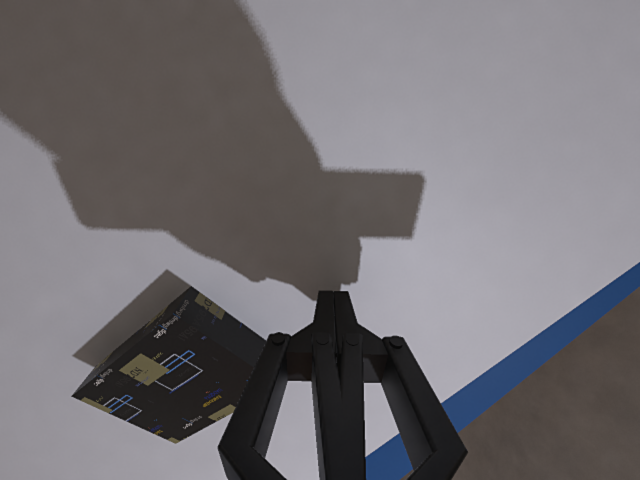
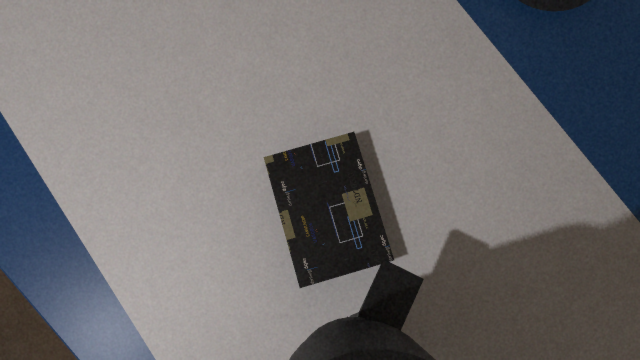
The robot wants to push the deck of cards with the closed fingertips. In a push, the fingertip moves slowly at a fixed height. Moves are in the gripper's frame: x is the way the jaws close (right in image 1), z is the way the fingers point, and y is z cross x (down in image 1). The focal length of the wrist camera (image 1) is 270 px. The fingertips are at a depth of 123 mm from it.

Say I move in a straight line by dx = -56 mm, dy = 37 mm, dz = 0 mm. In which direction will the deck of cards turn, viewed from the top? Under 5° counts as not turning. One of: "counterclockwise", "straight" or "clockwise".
straight
